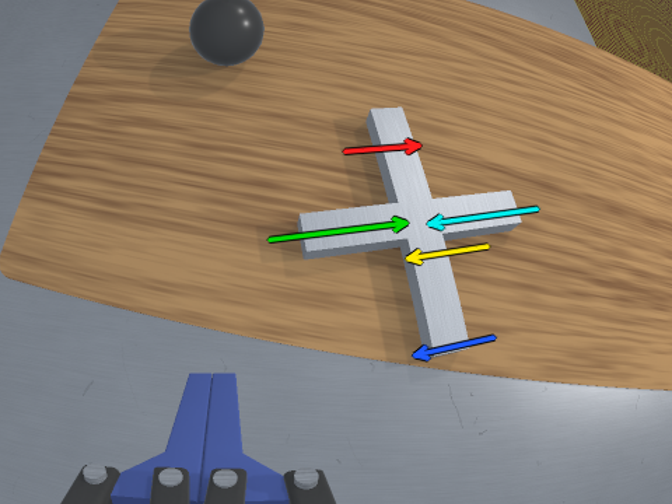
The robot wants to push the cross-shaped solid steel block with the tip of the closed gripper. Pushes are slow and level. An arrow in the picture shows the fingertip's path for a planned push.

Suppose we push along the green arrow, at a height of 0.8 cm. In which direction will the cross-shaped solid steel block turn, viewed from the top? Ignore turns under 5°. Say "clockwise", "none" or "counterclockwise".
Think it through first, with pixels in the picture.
The push goes from [270, 239] to [405, 223].
In the picture, it goes mostly right.
The center of mass is at [416, 222].
The push's line passes through the center of mass.
Pushing right, through the center of mass, slides it with almost no turn.
Answer: none
